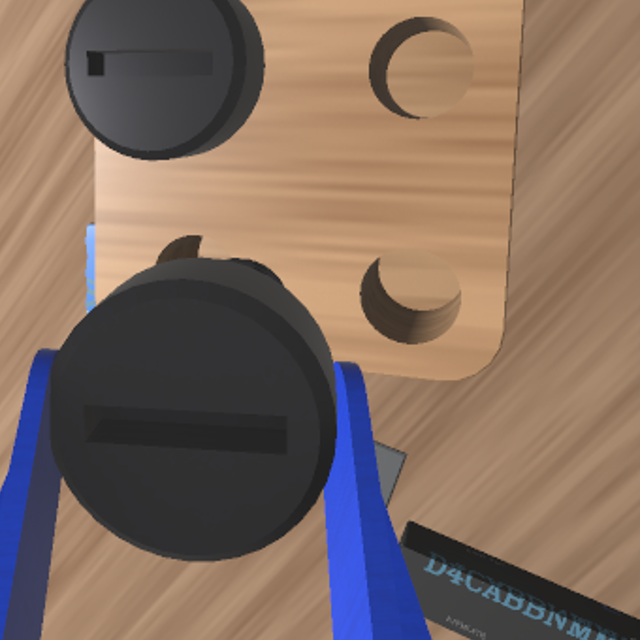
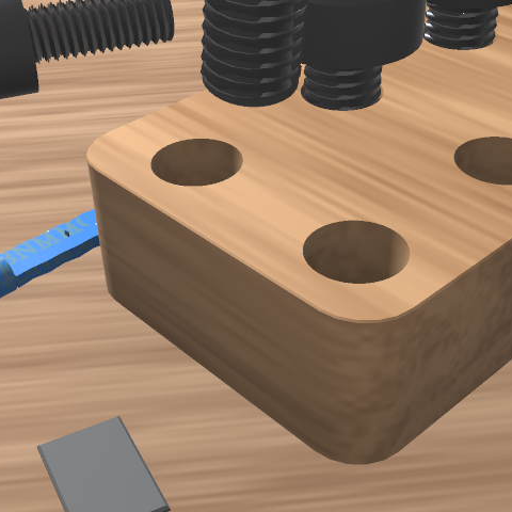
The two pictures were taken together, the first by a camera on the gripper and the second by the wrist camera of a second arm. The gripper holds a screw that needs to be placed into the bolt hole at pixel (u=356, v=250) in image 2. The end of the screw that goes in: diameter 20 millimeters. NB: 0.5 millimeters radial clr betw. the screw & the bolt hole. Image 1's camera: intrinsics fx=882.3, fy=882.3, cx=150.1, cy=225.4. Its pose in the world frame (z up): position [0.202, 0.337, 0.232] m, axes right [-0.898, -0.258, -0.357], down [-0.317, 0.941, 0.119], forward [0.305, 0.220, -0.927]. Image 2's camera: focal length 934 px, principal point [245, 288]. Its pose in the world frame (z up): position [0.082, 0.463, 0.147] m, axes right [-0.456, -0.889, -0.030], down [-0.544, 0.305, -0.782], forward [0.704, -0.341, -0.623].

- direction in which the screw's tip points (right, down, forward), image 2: [-0.06, 0.69, 0.72]
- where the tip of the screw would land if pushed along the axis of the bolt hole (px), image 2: [253, 190]
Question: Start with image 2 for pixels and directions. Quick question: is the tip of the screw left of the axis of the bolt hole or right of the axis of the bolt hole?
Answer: left
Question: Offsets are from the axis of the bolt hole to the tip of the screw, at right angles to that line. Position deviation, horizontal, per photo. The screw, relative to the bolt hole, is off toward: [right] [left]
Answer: Left
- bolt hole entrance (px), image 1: [409, 296]
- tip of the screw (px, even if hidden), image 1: [241, 305]
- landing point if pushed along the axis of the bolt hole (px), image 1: [270, 282]
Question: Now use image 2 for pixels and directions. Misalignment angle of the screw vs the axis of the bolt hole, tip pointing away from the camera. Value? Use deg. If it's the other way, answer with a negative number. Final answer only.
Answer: 7
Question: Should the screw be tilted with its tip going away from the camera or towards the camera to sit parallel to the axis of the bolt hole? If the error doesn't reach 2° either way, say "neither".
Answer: towards
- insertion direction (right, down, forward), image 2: [0.03, 0.78, 0.62]
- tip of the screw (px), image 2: [250, 80]
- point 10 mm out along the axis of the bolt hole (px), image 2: [358, 208]
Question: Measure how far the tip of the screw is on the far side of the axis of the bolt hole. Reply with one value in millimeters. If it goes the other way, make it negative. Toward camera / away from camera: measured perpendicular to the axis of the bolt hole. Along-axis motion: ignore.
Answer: 21.7
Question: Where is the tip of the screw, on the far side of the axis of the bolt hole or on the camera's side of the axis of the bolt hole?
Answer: far side
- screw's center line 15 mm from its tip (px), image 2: [255, 11]
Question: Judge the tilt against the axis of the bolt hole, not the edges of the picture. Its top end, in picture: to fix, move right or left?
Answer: left
